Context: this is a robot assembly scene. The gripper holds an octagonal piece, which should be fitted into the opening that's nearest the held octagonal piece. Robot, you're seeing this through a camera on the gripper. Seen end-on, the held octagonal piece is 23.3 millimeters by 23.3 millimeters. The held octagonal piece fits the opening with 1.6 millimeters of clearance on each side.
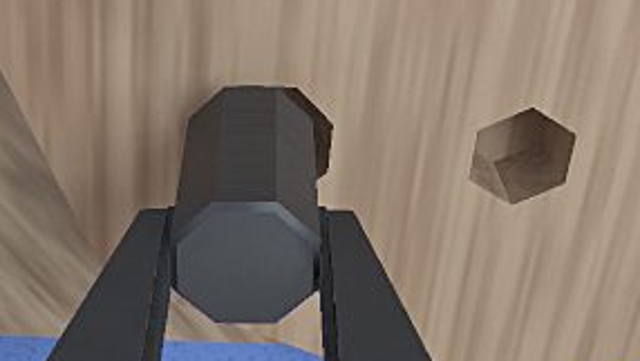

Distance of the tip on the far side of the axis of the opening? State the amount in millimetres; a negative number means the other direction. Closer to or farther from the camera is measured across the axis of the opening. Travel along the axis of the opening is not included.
-3.3
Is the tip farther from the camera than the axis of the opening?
no
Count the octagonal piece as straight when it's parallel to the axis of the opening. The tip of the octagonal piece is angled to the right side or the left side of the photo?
It is angled to the right side.
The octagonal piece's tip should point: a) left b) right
a
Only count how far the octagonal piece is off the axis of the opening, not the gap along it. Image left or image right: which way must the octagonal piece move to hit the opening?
Image right
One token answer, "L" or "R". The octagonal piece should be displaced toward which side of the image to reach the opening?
R
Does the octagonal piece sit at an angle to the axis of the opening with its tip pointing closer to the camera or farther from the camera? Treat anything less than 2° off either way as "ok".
ok
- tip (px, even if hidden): (250, 138)
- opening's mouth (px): (263, 145)
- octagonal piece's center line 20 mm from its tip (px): (248, 196)
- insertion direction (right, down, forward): [-0.04, -0.45, 0.89]
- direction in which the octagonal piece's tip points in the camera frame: [-0.01, -0.43, 0.90]
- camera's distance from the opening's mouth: 19.9 cm
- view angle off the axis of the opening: 31.6°
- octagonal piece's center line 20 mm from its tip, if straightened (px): (252, 198)
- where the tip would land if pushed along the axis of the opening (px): (250, 131)
